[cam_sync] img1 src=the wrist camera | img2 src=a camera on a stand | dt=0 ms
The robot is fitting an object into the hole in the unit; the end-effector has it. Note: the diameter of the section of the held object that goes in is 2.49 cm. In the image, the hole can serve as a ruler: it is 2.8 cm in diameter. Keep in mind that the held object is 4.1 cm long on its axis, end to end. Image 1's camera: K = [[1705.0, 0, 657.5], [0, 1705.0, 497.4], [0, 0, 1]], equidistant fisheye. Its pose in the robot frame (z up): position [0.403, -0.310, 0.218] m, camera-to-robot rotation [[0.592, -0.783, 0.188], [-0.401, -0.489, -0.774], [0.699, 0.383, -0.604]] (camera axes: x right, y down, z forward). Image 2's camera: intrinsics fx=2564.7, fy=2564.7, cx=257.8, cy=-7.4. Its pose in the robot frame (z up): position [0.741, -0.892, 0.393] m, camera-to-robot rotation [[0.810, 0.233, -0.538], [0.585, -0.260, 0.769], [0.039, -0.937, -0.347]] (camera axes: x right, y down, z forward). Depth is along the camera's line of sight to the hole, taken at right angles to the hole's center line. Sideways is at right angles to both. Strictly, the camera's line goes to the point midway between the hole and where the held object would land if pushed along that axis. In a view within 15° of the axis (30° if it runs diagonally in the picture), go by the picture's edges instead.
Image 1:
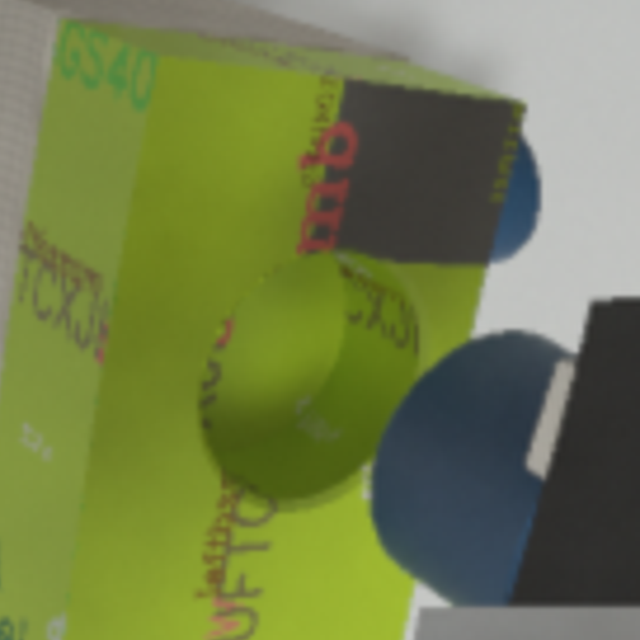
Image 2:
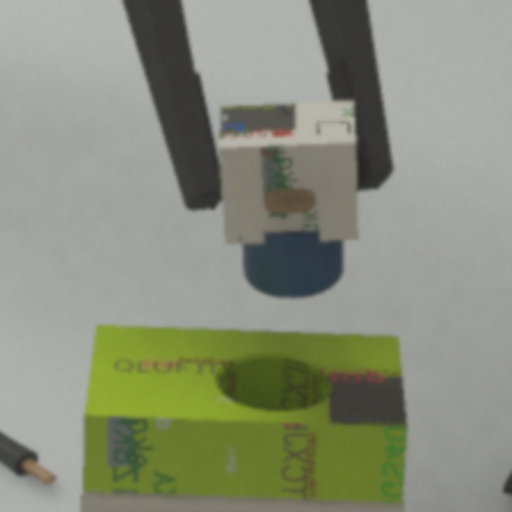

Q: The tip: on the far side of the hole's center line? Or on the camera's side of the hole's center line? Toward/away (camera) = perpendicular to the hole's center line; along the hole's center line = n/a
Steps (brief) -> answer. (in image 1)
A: Image 1: tip at [468, 449], hole at [319, 381]
Image 2: tip at [293, 273], hole at [275, 381]
Let g be the gap along the axis, d the offset away from image 1's camera, and s the offset downward in image 1
s ≈ -1.7 mm
In image 1 it looks 14.9 mm out along the axis: 0.66 g + 0.75 d + 0.01 s = 14.9
In image 2 it looks 26.5 mm out along the axis: 0.88 g - 0.44 d + 0.19 s = 26.5
Solving: g = 28.1 mm, d = -4.8 mm
So: camera's side
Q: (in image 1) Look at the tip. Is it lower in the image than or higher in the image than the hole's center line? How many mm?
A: higher, 1.7 mm
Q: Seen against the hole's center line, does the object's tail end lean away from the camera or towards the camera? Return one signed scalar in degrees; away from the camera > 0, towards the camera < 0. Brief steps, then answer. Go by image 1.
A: Tip at [468, 449]
10 mm back along its center line: [544, 499]
If it were straight, that would be at [540, 491]
The difference has a component of 8.3 px away from the camera
At about 7.4 px/mm, that's 8.3 / 7.4 = 1.1 mm
Its tail end leans asin(1.1 / 10) = 6° that way, so its tip points towards the camera
So: +6
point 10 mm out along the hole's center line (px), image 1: [375, 414]
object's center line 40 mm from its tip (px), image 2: [287, 129]
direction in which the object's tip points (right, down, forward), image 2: [0.05, 0.90, 0.42]
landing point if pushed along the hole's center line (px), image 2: [288, 374]
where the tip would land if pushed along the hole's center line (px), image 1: [298, 349]
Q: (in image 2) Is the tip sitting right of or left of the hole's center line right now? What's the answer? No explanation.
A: right
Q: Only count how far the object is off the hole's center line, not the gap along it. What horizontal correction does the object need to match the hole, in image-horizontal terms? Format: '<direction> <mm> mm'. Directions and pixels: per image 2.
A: left 3.4 mm
